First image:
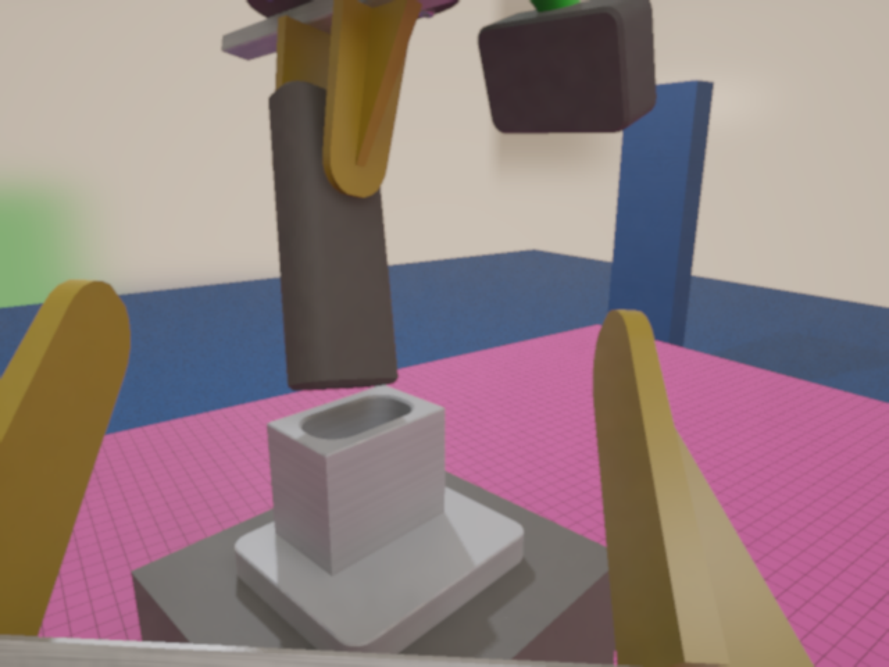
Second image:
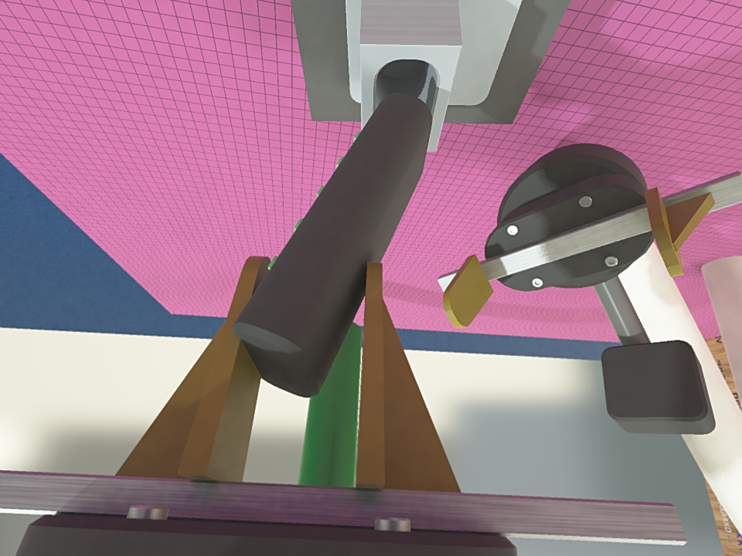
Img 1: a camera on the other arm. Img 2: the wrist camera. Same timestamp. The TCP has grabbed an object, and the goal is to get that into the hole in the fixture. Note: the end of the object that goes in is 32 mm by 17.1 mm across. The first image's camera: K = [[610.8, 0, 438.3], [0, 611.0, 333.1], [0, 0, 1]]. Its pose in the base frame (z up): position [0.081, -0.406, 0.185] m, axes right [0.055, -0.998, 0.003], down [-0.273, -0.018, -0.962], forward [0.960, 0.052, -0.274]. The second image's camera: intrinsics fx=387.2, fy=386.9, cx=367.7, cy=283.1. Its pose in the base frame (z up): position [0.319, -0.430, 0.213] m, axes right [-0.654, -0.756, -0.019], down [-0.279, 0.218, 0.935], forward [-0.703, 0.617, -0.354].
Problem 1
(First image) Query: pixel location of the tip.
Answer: (345, 387)

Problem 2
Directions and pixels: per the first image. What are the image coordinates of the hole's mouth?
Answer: (358, 414)

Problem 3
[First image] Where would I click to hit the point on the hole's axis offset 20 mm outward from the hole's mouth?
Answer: (356, 347)

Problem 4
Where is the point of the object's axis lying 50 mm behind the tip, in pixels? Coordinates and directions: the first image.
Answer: (331, 212)

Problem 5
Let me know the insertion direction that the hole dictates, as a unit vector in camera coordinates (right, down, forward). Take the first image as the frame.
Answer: [0.00, 0.96, 0.27]

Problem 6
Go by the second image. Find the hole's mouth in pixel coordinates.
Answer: (404, 107)

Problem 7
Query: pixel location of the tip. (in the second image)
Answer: (403, 139)

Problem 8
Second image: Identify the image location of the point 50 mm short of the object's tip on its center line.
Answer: (340, 253)

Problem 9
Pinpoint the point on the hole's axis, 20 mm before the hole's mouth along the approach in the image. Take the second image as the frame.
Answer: (404, 158)

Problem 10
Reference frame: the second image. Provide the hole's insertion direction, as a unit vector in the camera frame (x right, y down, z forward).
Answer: [0.02, -0.94, 0.35]

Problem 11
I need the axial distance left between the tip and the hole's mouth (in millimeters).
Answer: 9.5 mm

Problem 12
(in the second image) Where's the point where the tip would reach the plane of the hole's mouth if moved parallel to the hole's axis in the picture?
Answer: (402, 116)

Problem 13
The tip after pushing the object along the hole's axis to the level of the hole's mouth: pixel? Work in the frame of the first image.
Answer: (346, 419)

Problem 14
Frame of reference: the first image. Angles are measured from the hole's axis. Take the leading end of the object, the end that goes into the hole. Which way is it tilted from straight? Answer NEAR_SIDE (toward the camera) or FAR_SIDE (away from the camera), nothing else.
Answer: NEAR_SIDE

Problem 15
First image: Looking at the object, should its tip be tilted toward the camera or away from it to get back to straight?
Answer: away

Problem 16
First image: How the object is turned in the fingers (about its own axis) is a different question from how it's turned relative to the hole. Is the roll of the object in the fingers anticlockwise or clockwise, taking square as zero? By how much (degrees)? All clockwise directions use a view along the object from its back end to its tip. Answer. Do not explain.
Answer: 0 degrees

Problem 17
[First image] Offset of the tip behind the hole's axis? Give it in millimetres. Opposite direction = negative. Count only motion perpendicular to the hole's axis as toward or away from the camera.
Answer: -2.4

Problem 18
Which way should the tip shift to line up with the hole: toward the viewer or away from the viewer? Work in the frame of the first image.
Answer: Away

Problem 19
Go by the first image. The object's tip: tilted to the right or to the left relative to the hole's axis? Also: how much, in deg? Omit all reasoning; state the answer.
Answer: Right, 2 degrees

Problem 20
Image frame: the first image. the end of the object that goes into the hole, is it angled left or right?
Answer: right
